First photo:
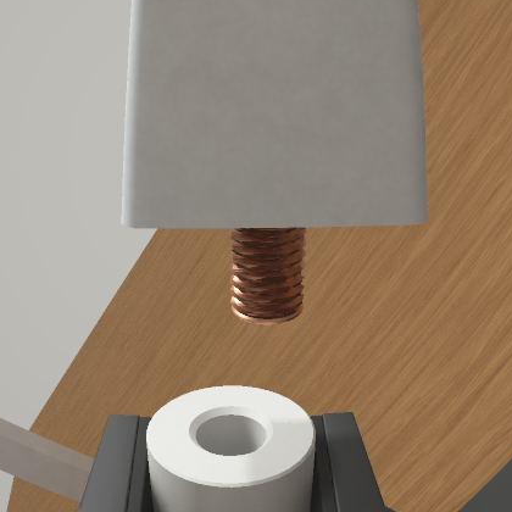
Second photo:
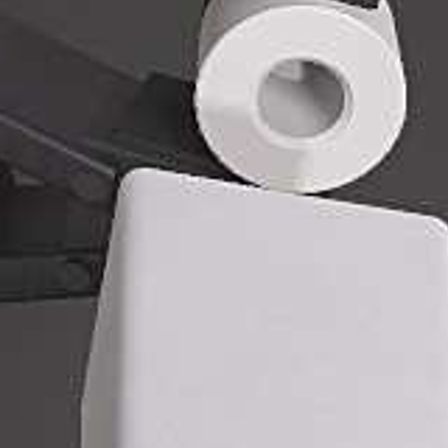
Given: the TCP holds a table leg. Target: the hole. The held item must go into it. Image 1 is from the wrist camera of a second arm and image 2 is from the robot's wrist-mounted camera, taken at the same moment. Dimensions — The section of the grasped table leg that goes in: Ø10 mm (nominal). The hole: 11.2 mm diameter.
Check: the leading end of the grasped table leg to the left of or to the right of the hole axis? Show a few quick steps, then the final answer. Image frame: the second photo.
Tip at [258, 234], hole at [300, 104]
Gap along the axis ≈ 23.7 mm
Pushed straight in, it lands at [259, 132]
Its miss has a component of 42.4 px to the left
Scale that way ≈ 7.97 px/mm
Offset = 42.4 / 7.97 = 5.3 mm
Answer: left
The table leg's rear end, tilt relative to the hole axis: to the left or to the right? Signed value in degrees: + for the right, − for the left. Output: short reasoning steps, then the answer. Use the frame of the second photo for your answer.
Tip at [258, 234]
30 mm back along its center line: [259, 405]
If it were straight, that would be at [258, 405]
The difference has a component of 0.3 px to the right
At about 10.52 px/mm, that's 0.3 / 10.52 = 0.0 mm
Its rear end leans asin(0.0 / 30) = 0° that way
Answer: 0
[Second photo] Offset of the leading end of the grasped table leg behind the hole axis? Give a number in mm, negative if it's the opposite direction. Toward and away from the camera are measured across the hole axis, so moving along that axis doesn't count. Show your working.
The second photo: tip at [258, 234], hole at [300, 104]
The first photo: tip at [267, 309], hole at [231, 429]
Let g be the gap along the axis, d the offset away from the second photo's camera, and s the offset to the right in the second photo
s ≈ -5.3 mm
In the second photo it looks 14.5 mm out along the axis: 0.47 g + 0.88 d + 0.03 s = 14.5
In the first photo it looks 16.2 mm out along the axis: 0.8 g + 0.13 d + 0.59 s = 16.2
Solving: g = 23.5 mm, d = 4.1 mm
Answer: 4.1
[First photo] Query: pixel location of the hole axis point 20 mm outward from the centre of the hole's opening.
[229, 319]
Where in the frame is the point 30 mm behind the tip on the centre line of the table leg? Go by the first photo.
[269, 85]
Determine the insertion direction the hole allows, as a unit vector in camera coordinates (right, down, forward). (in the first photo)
[0.01, 0.97, 0.23]
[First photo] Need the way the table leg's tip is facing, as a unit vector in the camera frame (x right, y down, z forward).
[0.01, 0.97, 0.23]
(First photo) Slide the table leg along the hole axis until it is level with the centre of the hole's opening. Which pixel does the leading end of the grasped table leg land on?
[264, 445]
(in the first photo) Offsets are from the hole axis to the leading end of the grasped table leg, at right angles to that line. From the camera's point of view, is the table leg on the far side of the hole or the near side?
The near side
